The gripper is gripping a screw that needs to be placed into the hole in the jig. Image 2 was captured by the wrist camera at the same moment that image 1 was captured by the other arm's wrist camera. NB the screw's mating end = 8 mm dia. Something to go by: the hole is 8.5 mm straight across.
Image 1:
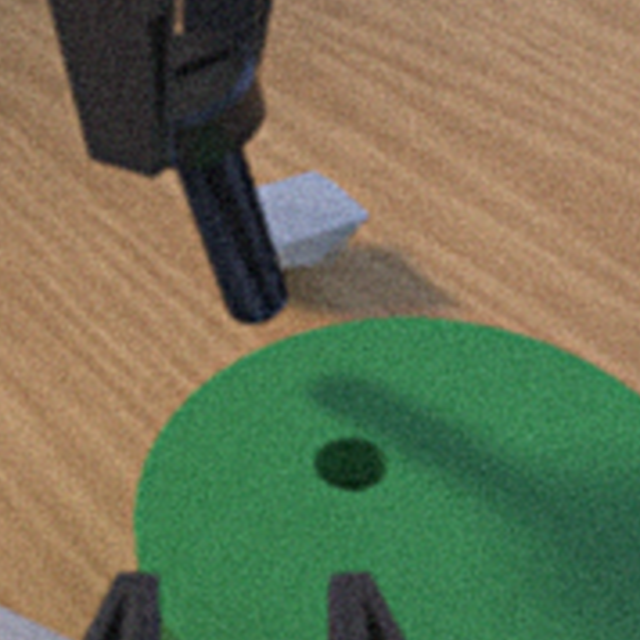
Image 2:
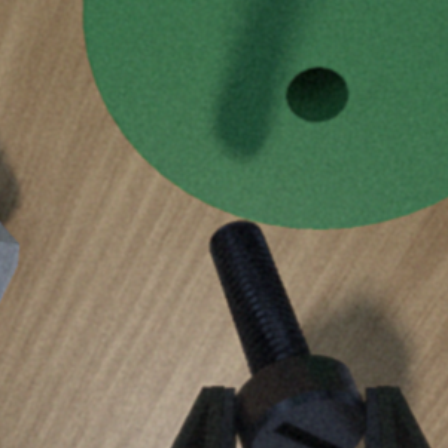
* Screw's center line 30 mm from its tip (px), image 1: (193, 110)
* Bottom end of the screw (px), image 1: (257, 302)
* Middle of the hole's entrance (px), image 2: (317, 95)
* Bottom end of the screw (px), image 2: (236, 240)
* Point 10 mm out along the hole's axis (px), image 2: (323, 132)
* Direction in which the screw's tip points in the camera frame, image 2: [-0.28, -0.64, 0.72]
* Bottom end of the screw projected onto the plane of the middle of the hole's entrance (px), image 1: (258, 359)
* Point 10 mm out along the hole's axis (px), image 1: (353, 398)

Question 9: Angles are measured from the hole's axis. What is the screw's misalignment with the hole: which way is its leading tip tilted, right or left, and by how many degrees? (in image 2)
Left, 12.3 degrees

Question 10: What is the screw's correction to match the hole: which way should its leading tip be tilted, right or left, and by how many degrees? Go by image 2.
Right, 12.3 degrees
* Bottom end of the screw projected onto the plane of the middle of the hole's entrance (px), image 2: (235, 204)

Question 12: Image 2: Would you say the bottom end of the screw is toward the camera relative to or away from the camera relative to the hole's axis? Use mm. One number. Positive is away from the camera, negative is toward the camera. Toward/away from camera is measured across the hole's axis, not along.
16.6
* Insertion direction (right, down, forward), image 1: [0.02, 0.75, 0.66]
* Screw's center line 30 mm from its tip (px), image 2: (296, 406)
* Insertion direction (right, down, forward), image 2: [-0.06, -0.56, 0.83]
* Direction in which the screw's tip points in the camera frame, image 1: [0.23, 0.63, 0.74]

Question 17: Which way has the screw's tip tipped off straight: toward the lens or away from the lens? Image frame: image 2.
Toward the lens, by 8.2°.

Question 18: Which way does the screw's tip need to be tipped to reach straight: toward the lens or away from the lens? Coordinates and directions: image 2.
Away from the lens, by 8.2°.
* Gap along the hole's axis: 9.0 mm
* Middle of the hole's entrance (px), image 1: (350, 463)

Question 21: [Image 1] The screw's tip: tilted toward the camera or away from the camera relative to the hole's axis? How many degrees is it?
Away, 8.7°

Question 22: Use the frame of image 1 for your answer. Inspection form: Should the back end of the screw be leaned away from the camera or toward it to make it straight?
The back end should be leaned 8.7° away from the camera.

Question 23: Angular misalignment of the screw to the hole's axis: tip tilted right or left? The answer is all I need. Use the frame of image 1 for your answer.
Right
